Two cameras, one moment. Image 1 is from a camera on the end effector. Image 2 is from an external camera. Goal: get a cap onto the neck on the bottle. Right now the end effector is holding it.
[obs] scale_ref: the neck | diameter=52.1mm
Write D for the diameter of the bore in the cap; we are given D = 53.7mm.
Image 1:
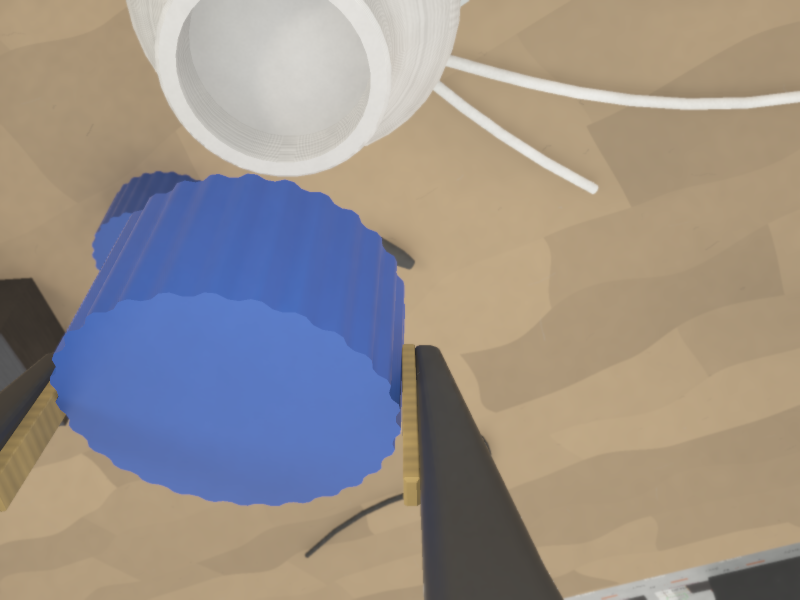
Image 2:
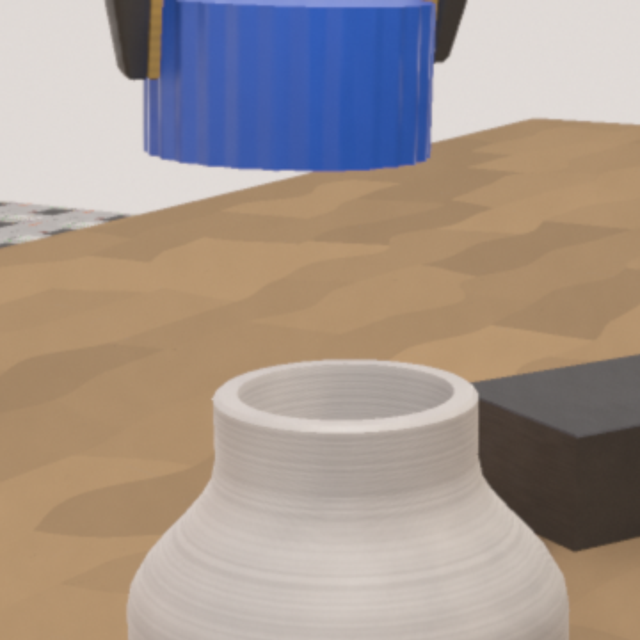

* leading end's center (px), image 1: [262, 296]
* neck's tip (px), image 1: [274, 78]
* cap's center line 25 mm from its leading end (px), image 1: [235, 395]
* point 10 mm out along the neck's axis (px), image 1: [268, 100]
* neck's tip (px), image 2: [345, 390]
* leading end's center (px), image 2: [287, 152]
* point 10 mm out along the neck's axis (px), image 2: [345, 341]
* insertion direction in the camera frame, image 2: [0.01, 0.95, 0.30]
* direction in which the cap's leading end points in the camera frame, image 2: [-0.03, 0.96, 0.29]
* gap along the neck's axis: 43 mm
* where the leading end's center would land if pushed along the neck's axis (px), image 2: [292, 362]
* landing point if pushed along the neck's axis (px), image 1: [287, 176]

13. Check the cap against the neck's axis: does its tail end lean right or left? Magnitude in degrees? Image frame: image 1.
left, 2 degrees

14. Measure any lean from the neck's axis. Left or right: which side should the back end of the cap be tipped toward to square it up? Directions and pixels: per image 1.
Right

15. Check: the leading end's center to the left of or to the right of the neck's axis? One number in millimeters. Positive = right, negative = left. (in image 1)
8

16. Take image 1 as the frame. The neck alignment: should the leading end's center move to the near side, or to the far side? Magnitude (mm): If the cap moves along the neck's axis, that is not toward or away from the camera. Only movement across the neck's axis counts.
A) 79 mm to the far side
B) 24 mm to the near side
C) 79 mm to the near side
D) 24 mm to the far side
B

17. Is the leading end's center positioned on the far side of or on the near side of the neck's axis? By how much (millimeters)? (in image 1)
far side, 24 mm
